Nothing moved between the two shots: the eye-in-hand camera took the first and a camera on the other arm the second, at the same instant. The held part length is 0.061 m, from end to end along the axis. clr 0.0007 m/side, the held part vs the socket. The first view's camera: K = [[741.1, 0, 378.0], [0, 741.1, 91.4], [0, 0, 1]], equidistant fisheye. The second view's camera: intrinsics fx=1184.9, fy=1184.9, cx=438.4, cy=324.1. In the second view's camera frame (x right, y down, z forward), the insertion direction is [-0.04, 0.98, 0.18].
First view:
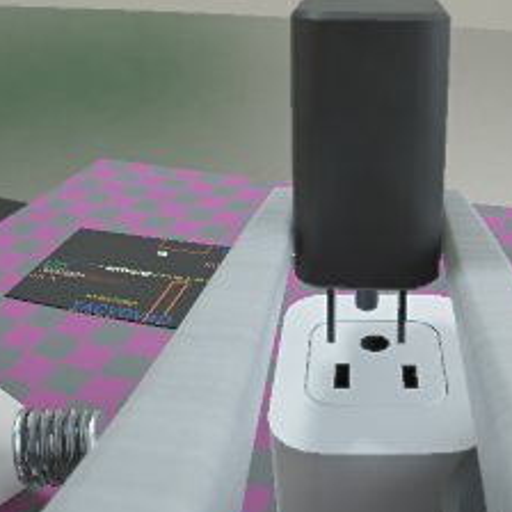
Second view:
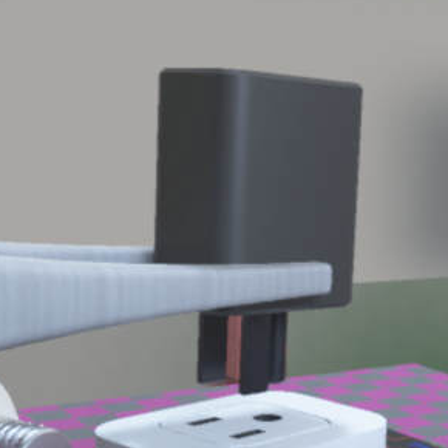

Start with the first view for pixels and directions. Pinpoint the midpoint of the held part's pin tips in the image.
(366, 322)
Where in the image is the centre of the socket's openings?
(375, 360)
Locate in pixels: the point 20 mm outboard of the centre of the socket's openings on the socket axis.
(377, 271)
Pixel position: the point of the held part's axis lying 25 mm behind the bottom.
(368, 202)
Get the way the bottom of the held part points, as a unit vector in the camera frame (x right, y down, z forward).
[-0.02, 0.97, 0.23]
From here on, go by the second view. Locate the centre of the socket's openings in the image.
(245, 422)
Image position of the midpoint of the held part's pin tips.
(251, 385)
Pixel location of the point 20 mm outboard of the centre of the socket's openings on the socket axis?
(246, 324)
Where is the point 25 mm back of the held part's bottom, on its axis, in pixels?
(256, 262)
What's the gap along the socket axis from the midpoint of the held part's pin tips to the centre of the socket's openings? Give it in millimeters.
6.9 mm
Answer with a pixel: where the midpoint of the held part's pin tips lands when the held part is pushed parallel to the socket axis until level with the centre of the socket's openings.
(251, 418)
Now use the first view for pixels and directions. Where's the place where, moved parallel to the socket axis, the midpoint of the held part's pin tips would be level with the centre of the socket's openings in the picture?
(366, 350)
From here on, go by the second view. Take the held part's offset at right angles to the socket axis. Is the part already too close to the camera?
No
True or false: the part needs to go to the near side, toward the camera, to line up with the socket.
True
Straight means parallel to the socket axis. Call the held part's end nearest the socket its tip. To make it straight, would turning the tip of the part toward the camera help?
No
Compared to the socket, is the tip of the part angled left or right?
Left.
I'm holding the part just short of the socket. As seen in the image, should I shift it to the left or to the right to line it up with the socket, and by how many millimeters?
To the left, 1.1 mm
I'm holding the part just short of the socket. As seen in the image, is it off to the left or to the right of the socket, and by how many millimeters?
To the right, 1.1 mm
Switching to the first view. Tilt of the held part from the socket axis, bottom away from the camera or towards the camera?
towards
